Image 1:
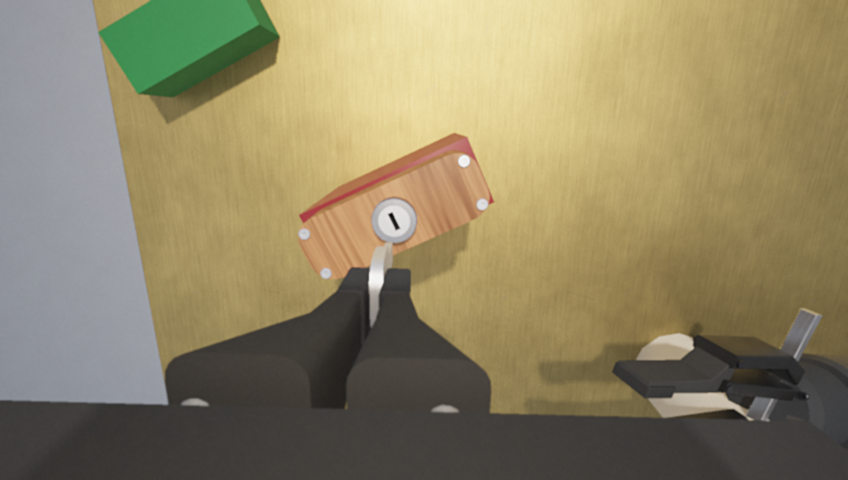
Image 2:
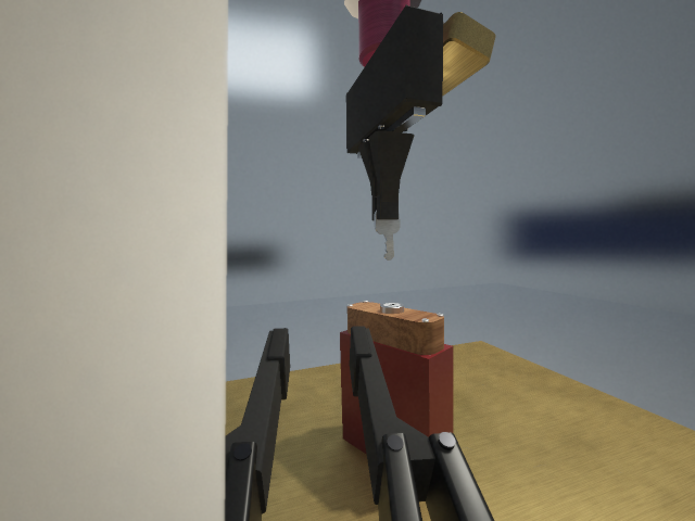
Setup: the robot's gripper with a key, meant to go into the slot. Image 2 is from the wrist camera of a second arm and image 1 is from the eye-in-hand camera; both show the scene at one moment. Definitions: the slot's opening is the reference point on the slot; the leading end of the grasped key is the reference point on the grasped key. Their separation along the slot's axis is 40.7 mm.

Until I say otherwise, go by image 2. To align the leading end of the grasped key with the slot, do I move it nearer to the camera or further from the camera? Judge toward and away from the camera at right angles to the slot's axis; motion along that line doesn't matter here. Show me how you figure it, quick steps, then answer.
Image 2: tip at x=389, y=260, slot at x=392, y=304
Image 1: tip at x=389, y=251, slot at x=394, y=221
Let g be the gap along the axis, d the offset away from image 2's camera, and s the offset to the right in image 2
s ≈ -1.8 mm
In image 2 it looks 39.3 mm out along the axis: 0.98 g + 0.22 d = 39.3
In image 1 it looks 1.9 mm across the axis (right is positive): -0.99 d + 0.14 s = 1.9
Solving: g = 40.6 mm, d = -2.2 mm
So: Further
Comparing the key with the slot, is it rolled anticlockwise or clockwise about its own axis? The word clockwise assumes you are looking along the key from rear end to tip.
Clockwise
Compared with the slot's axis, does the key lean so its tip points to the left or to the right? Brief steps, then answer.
Tip at x=389, y=260
30 mm back along its center line: x=387, y=226
If it were straight, that would be at x=388, y=226
The difference has a component of 1.2 px to the left
At about 1.14 px/mm, that's 1.2 / 1.14 = 1.1 mm
Its rear end leans asin(1.1 / 30) = 2° that way, so its tip points to the right
So: Right
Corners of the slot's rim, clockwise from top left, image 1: x=387, y=213, x=392, y=211, x=400, y=228, x=395, y=231
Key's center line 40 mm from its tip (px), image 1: x=378, y=295
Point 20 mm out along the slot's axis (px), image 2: x=391, y=282
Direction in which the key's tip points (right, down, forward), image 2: [0.06, 0.99, 0.09]
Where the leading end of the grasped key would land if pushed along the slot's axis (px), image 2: x=389, y=305
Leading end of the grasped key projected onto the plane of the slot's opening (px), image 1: x=396, y=226
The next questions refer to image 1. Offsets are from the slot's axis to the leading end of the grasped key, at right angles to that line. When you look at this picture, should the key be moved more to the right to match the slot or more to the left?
left
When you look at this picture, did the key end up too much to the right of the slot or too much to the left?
right
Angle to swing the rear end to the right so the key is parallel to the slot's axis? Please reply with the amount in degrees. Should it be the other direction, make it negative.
0
